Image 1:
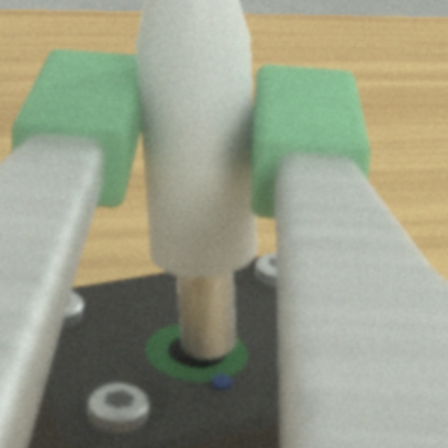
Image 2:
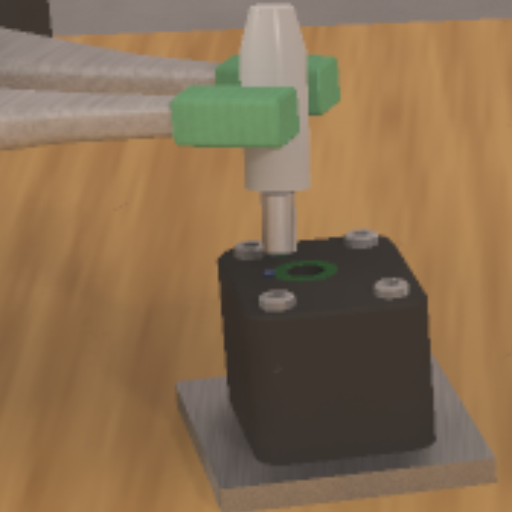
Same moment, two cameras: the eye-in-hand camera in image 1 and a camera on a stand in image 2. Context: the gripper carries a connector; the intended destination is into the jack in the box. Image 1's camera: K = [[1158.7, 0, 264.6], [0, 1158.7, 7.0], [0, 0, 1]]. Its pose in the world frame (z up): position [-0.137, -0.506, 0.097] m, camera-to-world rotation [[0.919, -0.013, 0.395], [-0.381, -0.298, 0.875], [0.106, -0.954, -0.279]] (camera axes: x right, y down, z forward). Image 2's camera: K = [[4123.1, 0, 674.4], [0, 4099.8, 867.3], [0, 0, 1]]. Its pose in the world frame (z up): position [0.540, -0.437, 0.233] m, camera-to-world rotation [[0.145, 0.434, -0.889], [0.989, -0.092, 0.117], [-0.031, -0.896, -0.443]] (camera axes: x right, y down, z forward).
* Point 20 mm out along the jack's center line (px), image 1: [215, 174]
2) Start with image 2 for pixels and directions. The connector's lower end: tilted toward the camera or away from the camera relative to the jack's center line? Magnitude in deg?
8° toward
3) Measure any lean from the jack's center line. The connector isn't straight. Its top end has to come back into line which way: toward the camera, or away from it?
toward
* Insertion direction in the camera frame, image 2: [0.03, 0.90, 0.44]
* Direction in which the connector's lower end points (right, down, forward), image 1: [0.03, 0.96, 0.29]
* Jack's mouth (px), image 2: [305, 271]
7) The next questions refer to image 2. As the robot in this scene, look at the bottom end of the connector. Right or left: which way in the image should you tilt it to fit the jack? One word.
right
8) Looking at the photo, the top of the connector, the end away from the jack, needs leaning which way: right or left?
left
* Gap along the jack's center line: 2.8 mm
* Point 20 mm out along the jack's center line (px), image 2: [296, 149]
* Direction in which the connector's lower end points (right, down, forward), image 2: [0.00, 0.95, 0.32]
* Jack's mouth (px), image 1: [196, 351]
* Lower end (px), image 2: [280, 255]
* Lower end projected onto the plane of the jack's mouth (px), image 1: [206, 372]
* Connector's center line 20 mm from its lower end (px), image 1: [199, 164]
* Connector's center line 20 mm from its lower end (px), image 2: [275, 130]
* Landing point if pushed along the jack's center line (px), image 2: [281, 272]
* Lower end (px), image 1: [208, 349]
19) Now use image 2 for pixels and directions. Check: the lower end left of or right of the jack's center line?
Left
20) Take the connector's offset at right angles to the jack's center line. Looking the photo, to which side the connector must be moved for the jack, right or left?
Right
